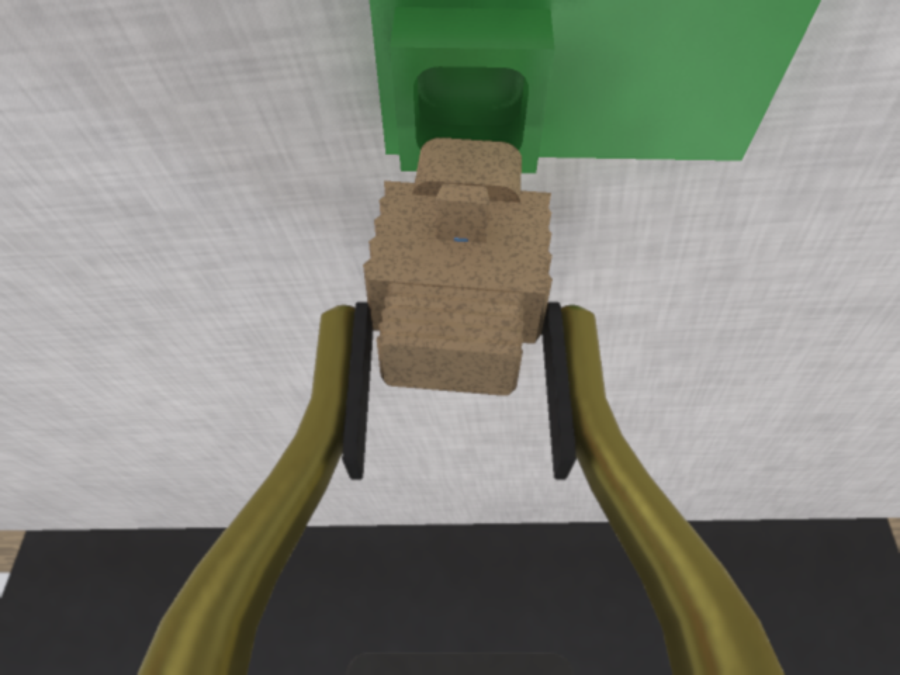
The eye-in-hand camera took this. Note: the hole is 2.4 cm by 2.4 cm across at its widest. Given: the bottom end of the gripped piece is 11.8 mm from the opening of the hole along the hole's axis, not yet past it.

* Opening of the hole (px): (470, 116)
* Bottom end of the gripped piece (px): (469, 180)
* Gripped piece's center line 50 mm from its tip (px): (448, 365)
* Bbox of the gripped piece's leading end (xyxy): [423, 136, 521, 219]
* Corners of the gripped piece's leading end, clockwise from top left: (423, 136), (521, 143), (511, 219), (424, 213)
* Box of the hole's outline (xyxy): [411, 65, 531, 160]
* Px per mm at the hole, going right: 4.6
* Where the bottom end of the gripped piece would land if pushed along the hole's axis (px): (470, 143)
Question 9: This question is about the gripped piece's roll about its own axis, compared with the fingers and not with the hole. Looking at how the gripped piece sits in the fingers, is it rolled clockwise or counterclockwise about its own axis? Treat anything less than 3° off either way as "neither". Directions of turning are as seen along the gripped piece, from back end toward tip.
neither
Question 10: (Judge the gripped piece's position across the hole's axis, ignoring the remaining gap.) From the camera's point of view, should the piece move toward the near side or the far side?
Toward the near side.
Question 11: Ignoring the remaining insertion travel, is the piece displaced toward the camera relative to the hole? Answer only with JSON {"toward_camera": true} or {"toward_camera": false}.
{"toward_camera": false}
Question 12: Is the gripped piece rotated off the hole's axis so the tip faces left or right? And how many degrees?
Right, 4°
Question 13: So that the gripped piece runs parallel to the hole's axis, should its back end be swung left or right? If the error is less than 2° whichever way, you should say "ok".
Right
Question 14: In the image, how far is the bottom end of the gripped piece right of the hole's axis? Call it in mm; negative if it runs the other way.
0.1
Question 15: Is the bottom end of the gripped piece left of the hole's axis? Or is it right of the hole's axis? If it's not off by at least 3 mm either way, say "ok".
ok
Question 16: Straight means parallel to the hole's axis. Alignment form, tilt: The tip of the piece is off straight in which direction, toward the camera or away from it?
The tip is off straight by 7° away from the camera.
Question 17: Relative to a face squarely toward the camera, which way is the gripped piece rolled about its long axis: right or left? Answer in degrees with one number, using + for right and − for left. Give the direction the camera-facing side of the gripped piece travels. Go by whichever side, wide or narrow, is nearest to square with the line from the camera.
-3
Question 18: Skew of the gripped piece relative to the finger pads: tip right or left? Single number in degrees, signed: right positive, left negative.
5
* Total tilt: 8°
